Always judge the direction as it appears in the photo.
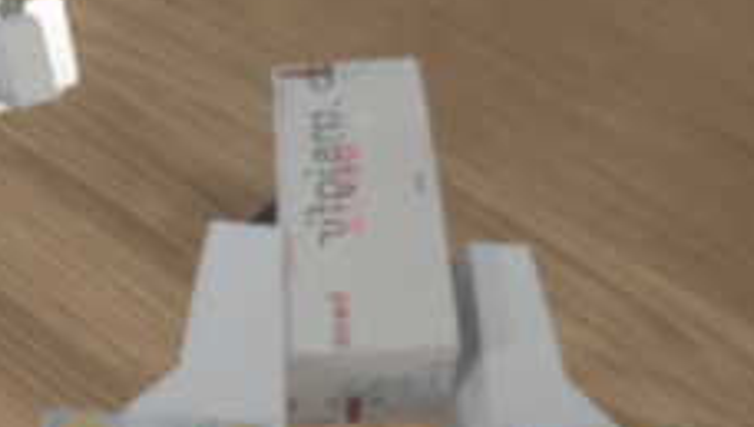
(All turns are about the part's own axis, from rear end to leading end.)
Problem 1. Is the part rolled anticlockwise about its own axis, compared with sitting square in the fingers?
Yes
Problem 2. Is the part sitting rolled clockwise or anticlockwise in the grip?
Anticlockwise
